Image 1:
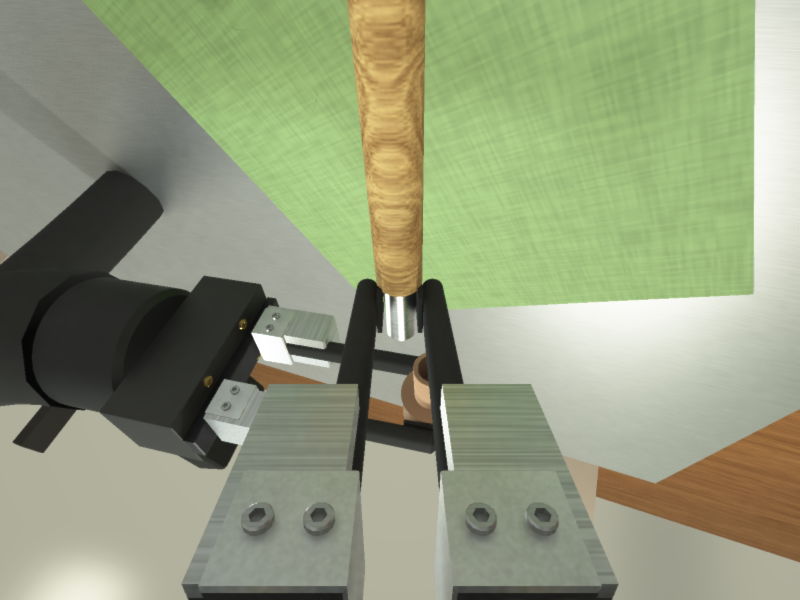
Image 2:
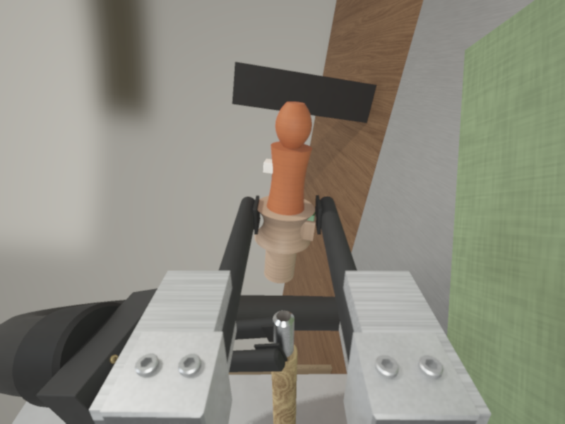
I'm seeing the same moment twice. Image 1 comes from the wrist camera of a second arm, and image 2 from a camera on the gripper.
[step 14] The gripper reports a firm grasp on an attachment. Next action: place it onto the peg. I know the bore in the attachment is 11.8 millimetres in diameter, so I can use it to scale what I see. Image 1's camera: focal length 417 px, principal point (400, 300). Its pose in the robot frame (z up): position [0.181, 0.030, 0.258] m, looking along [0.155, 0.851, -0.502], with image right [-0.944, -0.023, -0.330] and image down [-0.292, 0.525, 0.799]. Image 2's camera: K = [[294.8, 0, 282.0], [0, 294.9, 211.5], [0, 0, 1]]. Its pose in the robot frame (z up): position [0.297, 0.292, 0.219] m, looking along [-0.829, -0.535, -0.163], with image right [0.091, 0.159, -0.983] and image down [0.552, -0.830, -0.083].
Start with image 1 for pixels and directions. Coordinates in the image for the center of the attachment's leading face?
(432, 368)
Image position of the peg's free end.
(401, 331)
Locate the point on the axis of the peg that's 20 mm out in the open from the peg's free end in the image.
(403, 361)
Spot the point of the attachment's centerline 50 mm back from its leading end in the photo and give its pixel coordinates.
(431, 416)
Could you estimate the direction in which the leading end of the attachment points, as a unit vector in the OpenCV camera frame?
[-0.05, -0.60, -0.80]
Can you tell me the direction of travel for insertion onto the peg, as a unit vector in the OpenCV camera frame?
[-0.03, -0.67, -0.74]
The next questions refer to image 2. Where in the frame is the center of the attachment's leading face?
(278, 273)
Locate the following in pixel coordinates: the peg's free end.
(283, 316)
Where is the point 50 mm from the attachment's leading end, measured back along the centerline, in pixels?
(287, 185)
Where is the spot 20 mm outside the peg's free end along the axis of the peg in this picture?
(283, 285)
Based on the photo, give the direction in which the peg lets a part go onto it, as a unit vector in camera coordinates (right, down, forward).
[0.01, 0.89, 0.46]
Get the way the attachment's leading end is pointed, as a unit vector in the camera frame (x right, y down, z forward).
[-0.08, 0.89, 0.45]
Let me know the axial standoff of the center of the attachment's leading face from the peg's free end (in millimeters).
17.1 mm
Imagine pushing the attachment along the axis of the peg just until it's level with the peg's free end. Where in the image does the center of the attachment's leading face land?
(279, 298)
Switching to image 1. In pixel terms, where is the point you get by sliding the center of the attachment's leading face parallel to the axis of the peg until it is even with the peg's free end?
(433, 342)
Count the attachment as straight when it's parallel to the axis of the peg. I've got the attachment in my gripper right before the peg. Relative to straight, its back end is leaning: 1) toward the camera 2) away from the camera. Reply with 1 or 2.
2
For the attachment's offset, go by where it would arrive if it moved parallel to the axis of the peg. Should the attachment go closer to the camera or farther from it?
Farther
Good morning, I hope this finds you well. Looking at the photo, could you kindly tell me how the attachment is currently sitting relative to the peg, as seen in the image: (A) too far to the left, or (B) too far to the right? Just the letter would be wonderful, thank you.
B
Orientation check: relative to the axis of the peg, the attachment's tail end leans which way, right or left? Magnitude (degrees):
right, 1°
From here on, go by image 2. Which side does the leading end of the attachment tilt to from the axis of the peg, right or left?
left
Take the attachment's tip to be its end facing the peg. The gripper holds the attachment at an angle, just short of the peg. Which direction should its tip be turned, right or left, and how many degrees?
Right, 5 degrees
